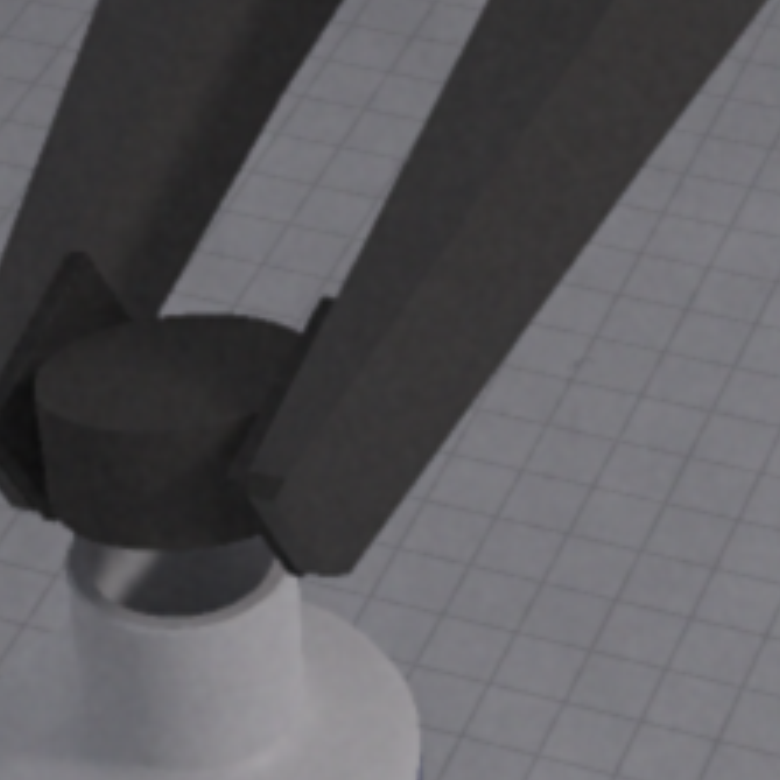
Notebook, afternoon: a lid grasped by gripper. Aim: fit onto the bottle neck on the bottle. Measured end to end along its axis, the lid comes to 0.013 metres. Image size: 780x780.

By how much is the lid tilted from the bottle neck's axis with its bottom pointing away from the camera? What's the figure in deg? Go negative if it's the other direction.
-15
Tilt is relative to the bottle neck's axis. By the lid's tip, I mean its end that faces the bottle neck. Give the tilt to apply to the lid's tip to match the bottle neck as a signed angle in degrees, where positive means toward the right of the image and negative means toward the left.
-2°
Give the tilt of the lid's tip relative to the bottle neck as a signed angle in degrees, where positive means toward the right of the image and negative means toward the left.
+2°
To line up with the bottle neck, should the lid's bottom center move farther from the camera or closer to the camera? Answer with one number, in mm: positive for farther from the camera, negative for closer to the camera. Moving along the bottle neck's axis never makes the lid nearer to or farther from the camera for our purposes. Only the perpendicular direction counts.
1
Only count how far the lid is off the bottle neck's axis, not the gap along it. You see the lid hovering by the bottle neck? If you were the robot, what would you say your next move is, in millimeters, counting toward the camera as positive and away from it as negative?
-1 mm
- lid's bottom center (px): [189, 488]
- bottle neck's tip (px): [180, 553]
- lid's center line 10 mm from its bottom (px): [178, 394]
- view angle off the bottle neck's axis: 48°
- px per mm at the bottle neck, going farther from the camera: 6.7
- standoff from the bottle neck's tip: 10 mm
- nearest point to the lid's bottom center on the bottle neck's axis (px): [174, 480]
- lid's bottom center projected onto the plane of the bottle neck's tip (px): [195, 562]
